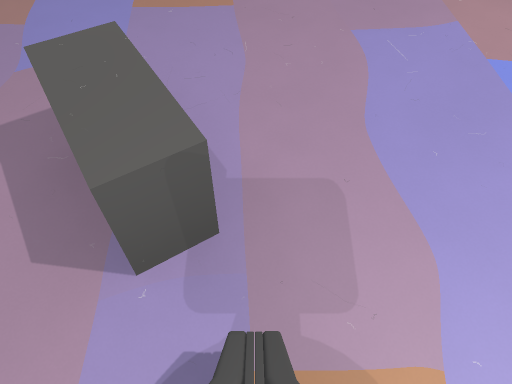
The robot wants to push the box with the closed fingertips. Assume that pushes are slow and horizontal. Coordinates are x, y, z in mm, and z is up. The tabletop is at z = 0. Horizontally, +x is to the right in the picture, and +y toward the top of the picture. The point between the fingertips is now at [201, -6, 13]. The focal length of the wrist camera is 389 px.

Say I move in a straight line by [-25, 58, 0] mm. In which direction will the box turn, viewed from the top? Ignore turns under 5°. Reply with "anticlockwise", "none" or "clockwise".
anticlockwise

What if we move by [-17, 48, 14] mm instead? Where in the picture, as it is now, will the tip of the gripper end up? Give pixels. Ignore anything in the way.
[197, 184]

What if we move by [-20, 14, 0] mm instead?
[178, 316]

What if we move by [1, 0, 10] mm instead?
[258, 362]
